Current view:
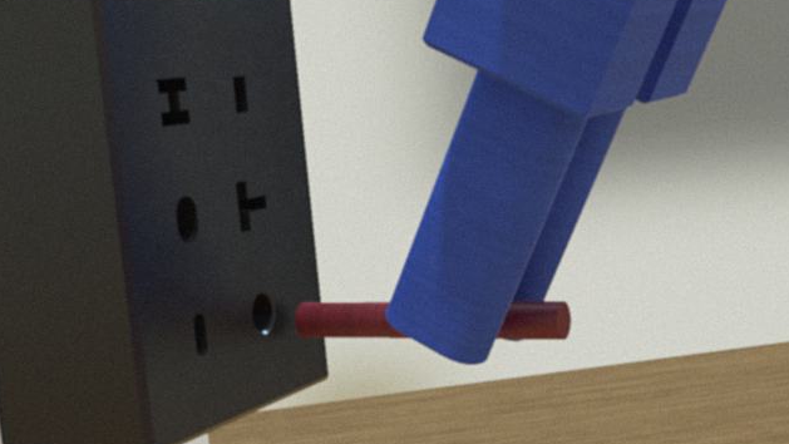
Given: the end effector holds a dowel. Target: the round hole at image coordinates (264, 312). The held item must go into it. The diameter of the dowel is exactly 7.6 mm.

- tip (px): (304, 319)
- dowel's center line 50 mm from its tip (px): (518, 320)
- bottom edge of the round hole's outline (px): (264, 331)
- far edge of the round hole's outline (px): (274, 312)
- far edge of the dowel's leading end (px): (313, 319)
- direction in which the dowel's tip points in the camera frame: [-0.86, 0.01, 0.51]

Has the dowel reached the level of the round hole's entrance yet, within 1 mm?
no
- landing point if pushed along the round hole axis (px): (291, 319)
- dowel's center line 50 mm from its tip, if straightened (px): (518, 320)

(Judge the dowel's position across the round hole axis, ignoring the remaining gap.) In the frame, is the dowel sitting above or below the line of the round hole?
Below

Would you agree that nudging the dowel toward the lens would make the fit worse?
No

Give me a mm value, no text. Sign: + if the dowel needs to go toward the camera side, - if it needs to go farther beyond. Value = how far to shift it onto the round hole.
10.5
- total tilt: 0 deg
